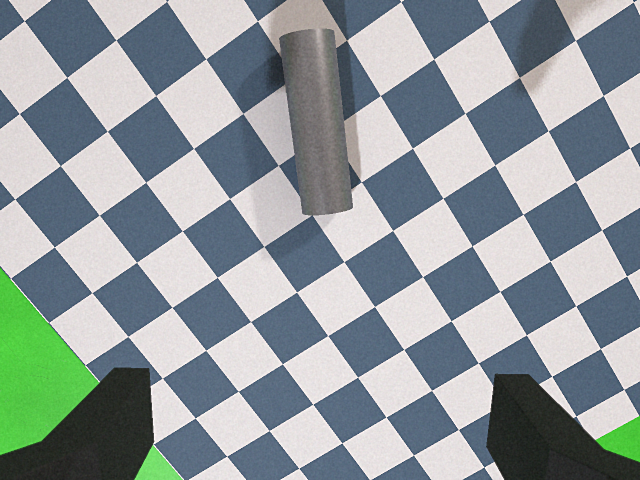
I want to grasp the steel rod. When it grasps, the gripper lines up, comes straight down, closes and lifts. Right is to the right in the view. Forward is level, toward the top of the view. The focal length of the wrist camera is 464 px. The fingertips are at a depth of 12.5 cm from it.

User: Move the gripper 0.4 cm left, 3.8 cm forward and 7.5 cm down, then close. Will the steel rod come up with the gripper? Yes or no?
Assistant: No

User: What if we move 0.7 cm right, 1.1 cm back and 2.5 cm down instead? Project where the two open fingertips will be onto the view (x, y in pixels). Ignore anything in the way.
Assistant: (201, 392) and (479, 396)

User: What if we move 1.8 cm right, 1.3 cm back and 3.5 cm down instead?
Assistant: (240, 382) and (501, 386)

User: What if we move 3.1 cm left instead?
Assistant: (34, 406) and (374, 411)

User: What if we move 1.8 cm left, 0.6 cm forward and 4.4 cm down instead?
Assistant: (142, 320) and (396, 325)
